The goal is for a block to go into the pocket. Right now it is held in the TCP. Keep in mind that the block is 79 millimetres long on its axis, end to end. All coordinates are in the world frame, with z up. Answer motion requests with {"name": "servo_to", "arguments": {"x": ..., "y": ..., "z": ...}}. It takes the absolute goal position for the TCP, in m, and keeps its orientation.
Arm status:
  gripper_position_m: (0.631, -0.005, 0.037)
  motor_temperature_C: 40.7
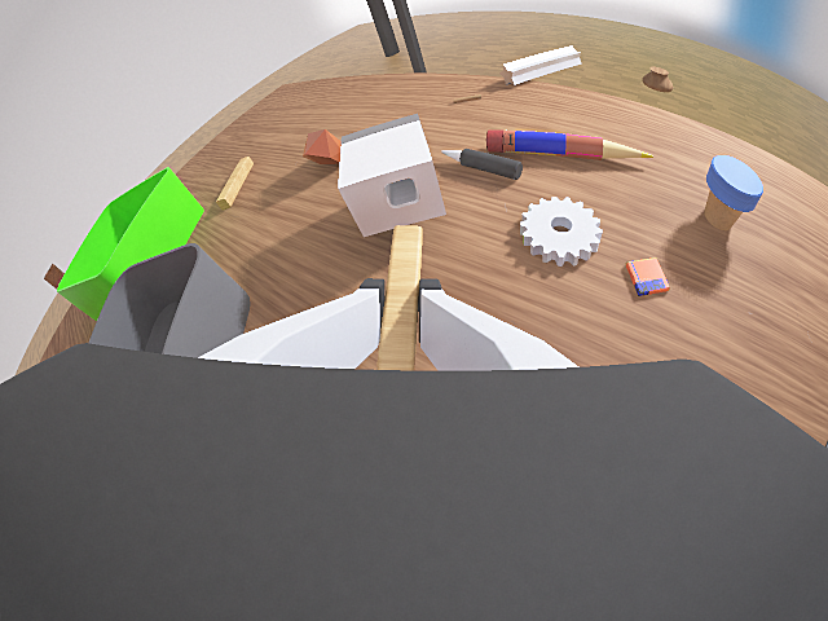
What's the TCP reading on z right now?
0.037 m

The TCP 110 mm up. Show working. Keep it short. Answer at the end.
Now at (0.631, -0.005, 0.037)
Move by (0.000, 0.000, 0.110)
x: 0.631 + 0.000 = 0.631
y: -0.005 + 0.000 = -0.005
z: 0.037 + 0.110 = 0.147
Final answer: {"name": "servo_to", "arguments": {"x": 0.631, "y": -0.005, "z": 0.147}}

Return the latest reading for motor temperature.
40.7 C
